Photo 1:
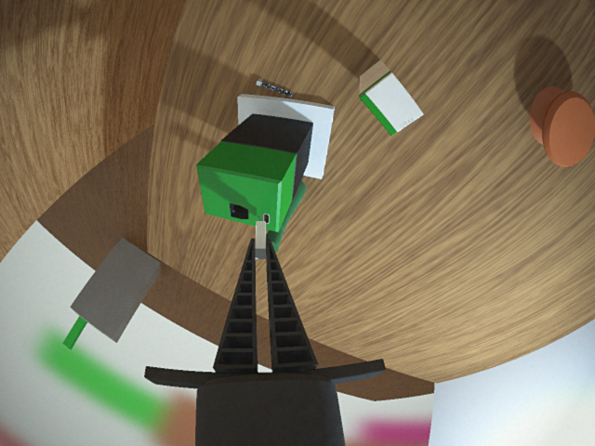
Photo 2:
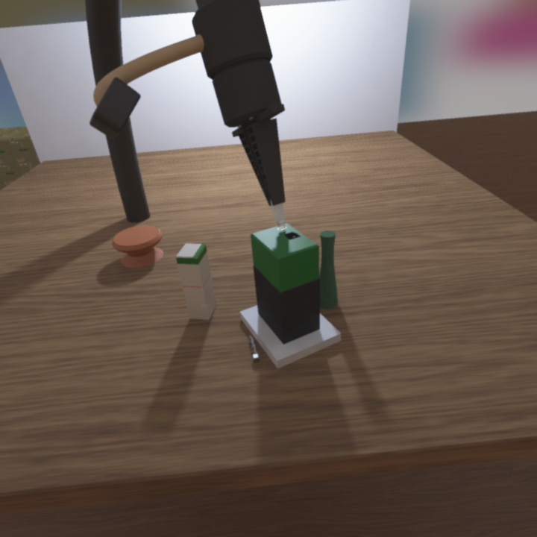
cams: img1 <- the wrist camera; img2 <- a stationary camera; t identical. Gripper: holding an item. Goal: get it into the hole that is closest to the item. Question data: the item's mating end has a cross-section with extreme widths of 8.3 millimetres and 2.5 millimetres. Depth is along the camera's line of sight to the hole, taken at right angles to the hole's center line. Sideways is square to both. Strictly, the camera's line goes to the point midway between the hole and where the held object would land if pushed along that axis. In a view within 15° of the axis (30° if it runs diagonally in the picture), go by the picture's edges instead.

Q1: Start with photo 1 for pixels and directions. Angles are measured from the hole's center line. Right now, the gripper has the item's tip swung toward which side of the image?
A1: Left

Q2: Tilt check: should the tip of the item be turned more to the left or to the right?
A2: right

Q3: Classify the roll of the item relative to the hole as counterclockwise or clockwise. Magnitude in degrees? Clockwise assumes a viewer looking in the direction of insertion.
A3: Unclear from this view: probably between 21° clockwise and 8° counterclockwise. I'd look again from closer, or from another side.
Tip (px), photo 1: x=261, y=219
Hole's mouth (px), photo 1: x=266, y=218
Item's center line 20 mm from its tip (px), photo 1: x=260, y=241
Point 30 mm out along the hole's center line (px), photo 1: x=250, y=250
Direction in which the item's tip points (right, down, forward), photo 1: [-0.04, -0.71, 0.70]
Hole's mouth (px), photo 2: x=282, y=228
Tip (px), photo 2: x=281, y=226
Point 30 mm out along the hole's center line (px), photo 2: x=280, y=201
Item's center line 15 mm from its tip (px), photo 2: x=278, y=212
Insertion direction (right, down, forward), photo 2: [0.07, 0.85, 0.53]
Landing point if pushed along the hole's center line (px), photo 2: x=281, y=229
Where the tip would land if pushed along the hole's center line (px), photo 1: x=262, y=216

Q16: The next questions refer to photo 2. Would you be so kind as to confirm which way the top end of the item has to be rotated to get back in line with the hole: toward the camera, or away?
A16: Toward

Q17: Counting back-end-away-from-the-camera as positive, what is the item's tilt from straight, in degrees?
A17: 17 degrees
